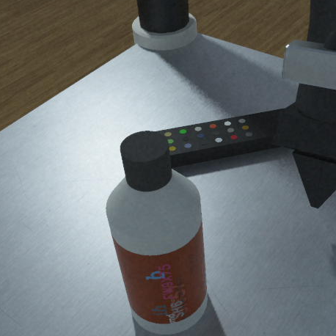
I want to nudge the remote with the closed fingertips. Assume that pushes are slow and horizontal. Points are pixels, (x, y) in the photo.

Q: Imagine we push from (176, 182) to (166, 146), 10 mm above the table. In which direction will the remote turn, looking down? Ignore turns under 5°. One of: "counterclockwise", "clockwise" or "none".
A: clockwise
